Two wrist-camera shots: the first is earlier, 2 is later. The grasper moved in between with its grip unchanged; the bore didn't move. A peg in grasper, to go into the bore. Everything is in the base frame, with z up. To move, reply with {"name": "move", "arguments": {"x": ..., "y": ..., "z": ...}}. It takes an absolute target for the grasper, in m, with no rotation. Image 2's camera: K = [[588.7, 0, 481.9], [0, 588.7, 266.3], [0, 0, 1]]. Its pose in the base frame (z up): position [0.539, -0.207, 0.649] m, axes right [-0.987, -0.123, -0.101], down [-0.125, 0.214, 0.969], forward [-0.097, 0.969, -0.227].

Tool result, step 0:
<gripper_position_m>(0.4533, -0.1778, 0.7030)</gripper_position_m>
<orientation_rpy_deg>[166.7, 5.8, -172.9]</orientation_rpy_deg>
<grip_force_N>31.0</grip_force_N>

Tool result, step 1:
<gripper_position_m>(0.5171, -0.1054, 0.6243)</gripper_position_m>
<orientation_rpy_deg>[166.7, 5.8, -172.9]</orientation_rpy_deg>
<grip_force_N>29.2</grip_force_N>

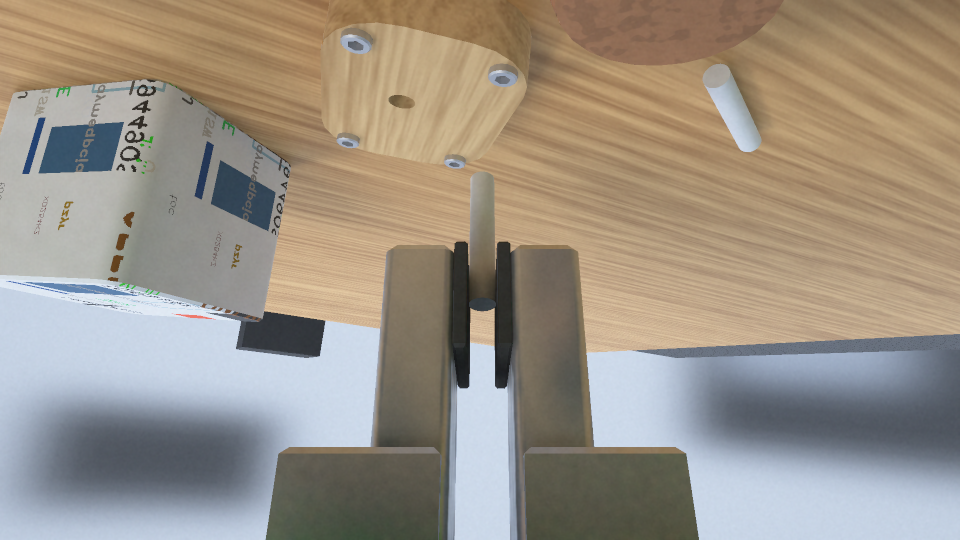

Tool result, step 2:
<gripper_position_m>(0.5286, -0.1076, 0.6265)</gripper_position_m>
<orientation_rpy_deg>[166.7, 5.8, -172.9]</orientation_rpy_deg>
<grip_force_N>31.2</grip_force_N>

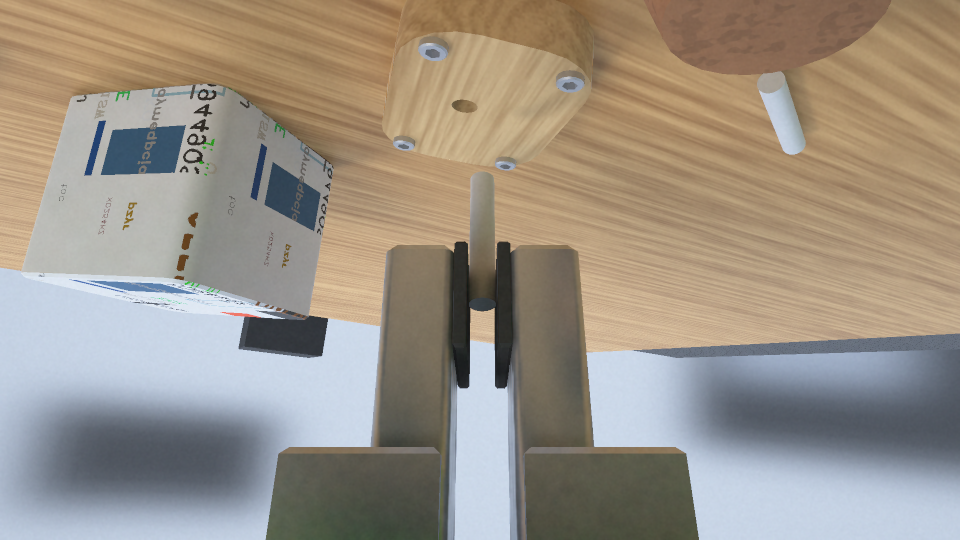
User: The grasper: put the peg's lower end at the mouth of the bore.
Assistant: {"name": "move", "arguments": {"x": 0.5338, "y": -0.1129, "z": 0.6146}}

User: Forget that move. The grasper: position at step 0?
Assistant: (0.4533, -0.1778, 0.7030)

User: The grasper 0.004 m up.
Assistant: {"name": "move", "arguments": {"x": 0.5286, "y": -0.1076, "z": 0.6305}}
